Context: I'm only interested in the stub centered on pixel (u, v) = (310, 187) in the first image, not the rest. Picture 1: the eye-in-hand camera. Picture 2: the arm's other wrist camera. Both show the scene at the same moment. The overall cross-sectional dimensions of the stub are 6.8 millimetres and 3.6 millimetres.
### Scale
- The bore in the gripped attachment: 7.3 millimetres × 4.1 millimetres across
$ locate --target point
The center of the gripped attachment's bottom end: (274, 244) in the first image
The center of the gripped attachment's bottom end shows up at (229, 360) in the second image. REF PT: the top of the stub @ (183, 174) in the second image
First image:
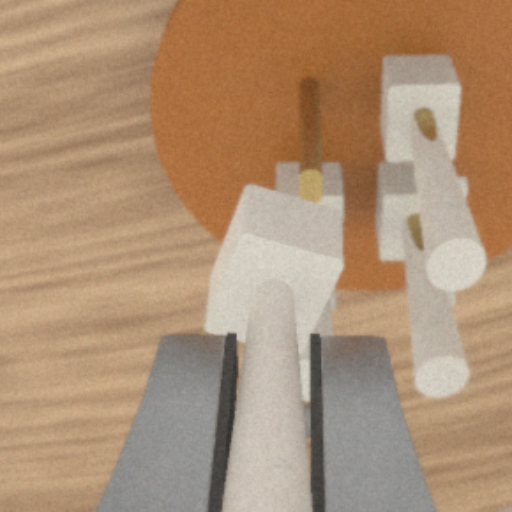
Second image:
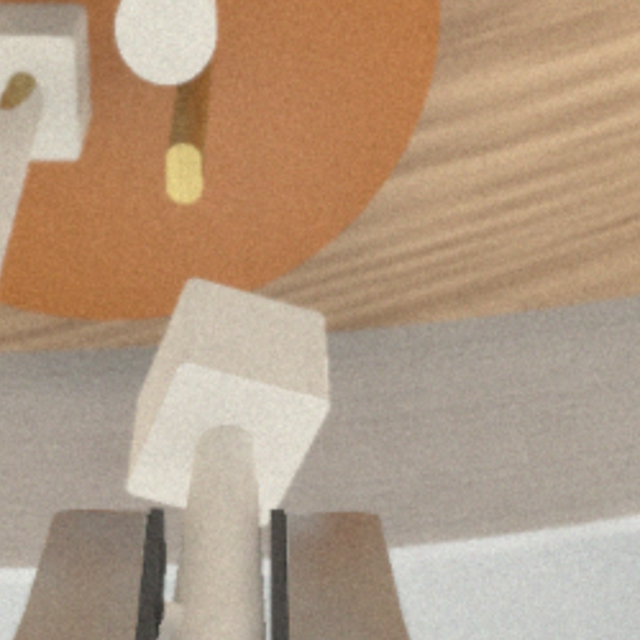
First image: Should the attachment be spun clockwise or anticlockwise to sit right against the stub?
anticlockwise

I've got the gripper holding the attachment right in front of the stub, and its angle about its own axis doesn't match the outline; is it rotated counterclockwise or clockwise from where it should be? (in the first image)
It's rotated 19° clockwise from where it should be.

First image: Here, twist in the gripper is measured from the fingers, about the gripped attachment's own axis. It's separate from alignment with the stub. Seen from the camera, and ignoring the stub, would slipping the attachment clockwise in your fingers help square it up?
No

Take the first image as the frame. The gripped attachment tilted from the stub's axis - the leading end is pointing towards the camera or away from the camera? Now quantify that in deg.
away, 5°

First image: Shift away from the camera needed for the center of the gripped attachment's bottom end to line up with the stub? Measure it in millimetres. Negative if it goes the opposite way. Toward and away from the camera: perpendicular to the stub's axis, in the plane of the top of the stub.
6.9

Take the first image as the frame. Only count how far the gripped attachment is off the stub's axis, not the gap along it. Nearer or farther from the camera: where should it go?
farther
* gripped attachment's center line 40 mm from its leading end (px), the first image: (267, 477)
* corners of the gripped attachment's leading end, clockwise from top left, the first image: (246, 181), (341, 208), (299, 301), (209, 276)
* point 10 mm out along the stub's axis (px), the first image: (311, 226)
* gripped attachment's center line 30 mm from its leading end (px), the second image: (217, 623)
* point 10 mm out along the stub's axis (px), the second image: (178, 220)
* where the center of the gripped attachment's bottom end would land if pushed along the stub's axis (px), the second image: (233, 234)
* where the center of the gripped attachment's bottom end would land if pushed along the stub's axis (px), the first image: (277, 149)
